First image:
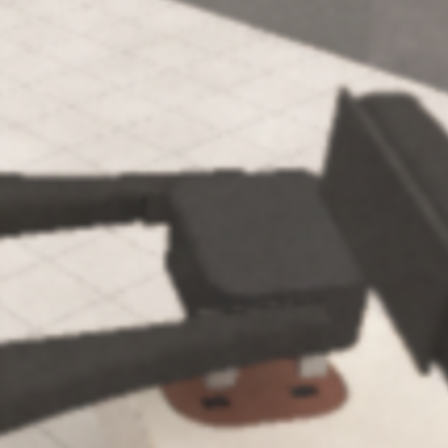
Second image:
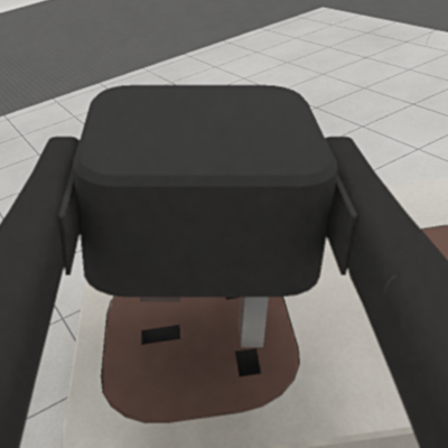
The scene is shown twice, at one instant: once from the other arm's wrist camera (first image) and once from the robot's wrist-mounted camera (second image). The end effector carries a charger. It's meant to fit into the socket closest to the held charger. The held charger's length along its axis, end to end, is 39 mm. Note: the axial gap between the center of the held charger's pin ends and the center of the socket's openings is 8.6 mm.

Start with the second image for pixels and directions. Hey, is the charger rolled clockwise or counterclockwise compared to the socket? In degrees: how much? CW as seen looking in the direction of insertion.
Clockwise, 2°

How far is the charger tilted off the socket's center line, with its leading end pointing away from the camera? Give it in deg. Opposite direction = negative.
2

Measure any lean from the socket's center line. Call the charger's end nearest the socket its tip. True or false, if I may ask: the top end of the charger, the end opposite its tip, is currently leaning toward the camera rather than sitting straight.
True

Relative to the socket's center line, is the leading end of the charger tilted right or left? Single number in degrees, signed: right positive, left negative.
-9
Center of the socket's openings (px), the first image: (244, 373)
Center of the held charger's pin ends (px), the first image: (250, 348)
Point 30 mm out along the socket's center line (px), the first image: (254, 269)
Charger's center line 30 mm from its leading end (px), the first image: (264, 253)
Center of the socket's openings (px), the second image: (195, 329)
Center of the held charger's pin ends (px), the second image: (197, 296)
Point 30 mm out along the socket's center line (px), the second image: (172, 210)
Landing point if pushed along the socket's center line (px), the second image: (203, 328)
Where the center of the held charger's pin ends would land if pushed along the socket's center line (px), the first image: (247, 377)

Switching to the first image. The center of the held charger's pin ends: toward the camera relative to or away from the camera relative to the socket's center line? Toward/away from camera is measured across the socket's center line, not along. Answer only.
Toward
